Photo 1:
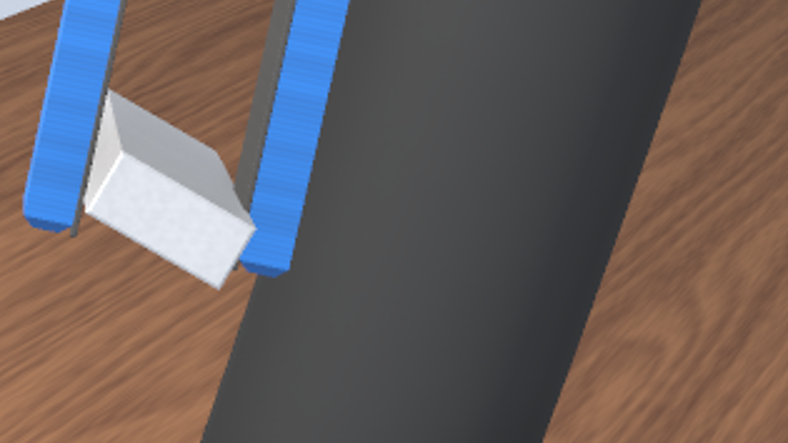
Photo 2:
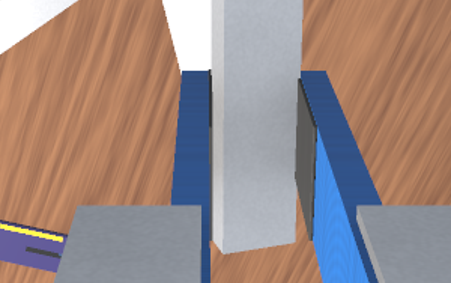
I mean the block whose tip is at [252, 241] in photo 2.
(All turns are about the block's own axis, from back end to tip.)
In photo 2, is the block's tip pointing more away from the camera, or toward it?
away
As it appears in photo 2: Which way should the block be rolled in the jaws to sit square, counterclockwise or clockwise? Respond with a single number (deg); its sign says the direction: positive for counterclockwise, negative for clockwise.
-19
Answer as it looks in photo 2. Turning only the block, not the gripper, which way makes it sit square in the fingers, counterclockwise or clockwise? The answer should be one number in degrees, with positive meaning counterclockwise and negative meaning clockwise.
-19
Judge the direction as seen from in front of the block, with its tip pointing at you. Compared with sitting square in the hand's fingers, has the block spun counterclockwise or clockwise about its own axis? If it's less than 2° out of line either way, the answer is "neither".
clockwise
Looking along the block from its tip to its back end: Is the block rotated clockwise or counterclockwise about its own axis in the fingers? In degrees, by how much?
19° clockwise
